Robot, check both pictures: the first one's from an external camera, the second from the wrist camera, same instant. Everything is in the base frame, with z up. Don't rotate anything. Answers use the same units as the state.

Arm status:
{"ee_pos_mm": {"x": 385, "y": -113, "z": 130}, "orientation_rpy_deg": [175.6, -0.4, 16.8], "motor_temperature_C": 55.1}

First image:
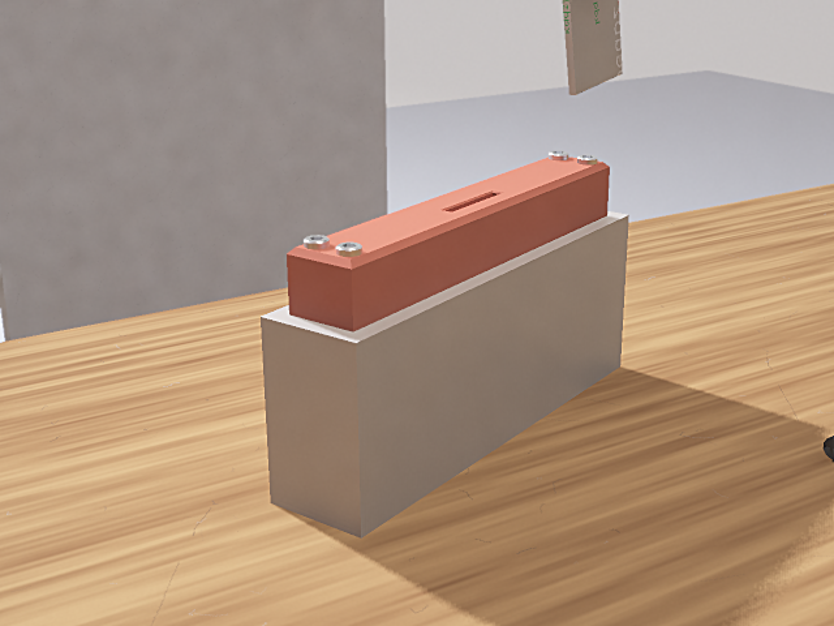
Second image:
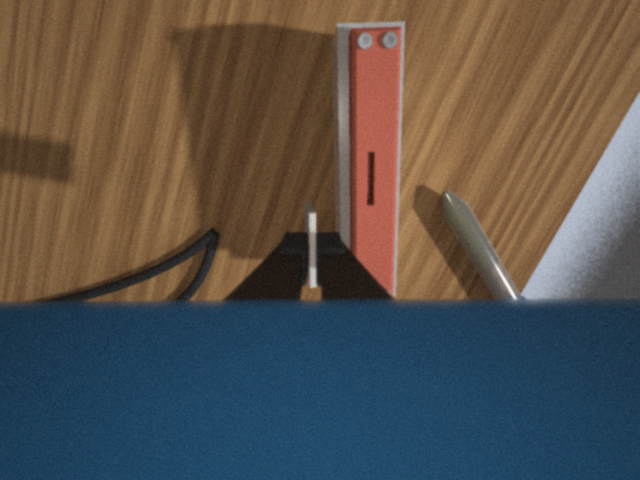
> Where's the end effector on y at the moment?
-113 mm
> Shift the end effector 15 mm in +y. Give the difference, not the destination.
{"x": 0, "y": 15, "z": 0}
